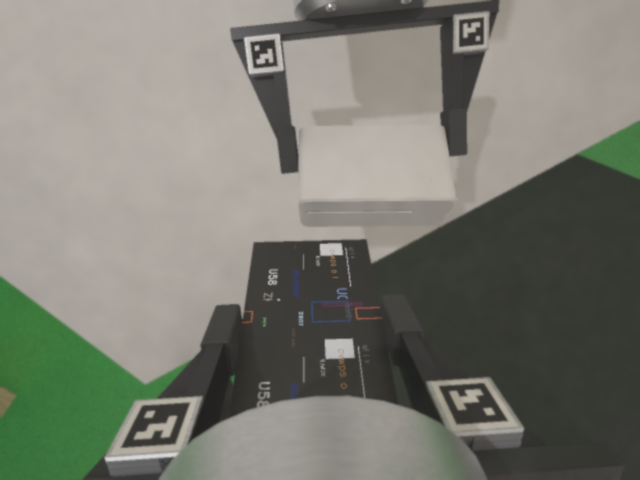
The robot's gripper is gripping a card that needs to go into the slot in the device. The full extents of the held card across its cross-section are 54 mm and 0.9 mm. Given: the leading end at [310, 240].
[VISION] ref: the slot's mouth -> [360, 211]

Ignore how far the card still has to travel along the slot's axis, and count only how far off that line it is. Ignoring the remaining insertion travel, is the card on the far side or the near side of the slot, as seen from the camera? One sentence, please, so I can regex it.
It is on the near side.

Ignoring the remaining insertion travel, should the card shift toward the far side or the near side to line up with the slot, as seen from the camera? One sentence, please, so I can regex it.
It should shift toward the far side.

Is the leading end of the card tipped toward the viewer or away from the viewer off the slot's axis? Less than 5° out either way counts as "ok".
Away

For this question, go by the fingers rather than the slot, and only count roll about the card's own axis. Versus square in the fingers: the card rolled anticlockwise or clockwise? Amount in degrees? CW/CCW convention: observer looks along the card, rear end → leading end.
1° clockwise

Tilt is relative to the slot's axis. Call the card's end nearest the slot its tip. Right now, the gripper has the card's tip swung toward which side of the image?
Left

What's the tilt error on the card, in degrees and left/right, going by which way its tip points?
3° left

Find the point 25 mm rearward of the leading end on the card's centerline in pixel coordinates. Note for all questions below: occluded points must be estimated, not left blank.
[311, 280]

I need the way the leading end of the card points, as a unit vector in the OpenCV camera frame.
[-0.04, -0.67, 0.74]

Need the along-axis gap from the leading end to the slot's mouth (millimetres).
19

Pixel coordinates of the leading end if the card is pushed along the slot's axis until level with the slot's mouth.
[310, 206]

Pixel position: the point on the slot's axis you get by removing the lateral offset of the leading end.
[362, 245]

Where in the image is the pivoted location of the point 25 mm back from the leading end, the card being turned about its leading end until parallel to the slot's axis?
[310, 292]
